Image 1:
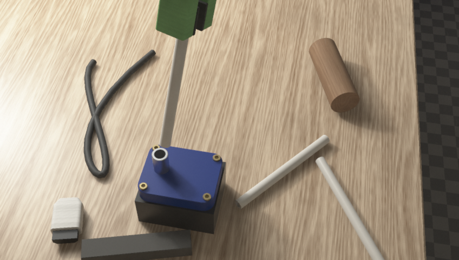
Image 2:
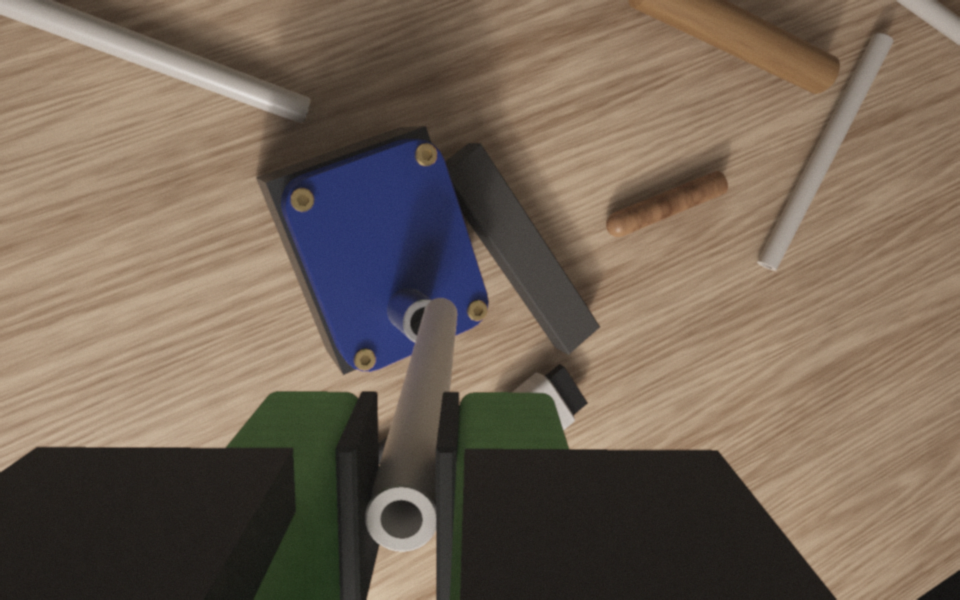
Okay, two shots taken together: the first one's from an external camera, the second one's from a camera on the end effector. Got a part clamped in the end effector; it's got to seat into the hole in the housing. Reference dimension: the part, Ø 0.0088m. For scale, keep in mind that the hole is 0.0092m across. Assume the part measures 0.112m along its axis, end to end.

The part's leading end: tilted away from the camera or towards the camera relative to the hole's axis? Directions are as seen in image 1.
Towards
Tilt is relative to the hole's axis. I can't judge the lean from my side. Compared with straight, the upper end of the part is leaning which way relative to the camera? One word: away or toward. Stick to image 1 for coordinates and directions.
away
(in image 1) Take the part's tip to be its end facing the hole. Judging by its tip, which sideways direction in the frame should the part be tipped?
Right
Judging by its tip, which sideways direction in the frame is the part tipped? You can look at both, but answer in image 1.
Left
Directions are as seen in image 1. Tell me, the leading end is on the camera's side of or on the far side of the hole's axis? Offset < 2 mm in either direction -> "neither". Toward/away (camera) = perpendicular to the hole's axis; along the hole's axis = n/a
Camera's side
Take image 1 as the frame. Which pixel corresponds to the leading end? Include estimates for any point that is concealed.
(164, 144)
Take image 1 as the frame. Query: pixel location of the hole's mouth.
(159, 154)
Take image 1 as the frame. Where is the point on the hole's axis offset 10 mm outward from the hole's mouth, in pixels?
(158, 146)
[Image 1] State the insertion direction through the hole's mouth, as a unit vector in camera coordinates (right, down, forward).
[-0.02, 0.63, 0.78]
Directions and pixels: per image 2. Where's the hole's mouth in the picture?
(425, 322)
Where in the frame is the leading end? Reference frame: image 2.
(440, 314)
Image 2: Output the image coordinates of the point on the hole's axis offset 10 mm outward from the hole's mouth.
(436, 330)
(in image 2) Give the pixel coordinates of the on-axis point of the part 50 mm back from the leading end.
(430, 369)
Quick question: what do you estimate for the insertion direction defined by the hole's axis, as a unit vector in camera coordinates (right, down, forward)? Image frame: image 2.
[-0.36, -0.20, 0.91]
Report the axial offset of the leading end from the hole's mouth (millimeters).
15.7 mm
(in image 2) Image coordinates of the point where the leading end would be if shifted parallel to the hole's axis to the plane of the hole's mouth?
(423, 302)
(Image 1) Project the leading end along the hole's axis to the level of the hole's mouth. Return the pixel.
(166, 156)
